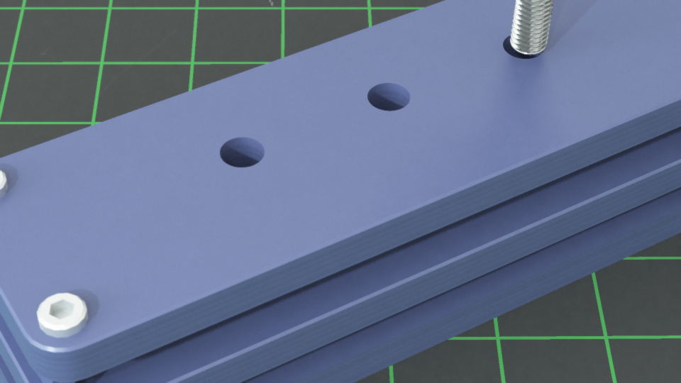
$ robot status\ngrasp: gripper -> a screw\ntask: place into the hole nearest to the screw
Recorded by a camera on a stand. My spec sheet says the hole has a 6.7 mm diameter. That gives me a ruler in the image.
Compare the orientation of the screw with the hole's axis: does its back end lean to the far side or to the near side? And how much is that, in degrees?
3° to the near side

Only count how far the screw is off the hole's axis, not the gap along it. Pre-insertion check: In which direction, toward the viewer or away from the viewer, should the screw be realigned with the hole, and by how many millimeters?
Away from the viewer, 1.1 mm
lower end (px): (528,43)
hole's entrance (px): (523,45)
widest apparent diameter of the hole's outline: 41 px
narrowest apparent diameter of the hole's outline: 25 px
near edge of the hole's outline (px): (521,58)
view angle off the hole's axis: 52°
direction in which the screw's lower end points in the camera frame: [-0.02, 0.68, 0.73]
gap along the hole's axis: 1.4 mm
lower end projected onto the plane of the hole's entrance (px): (527,50)
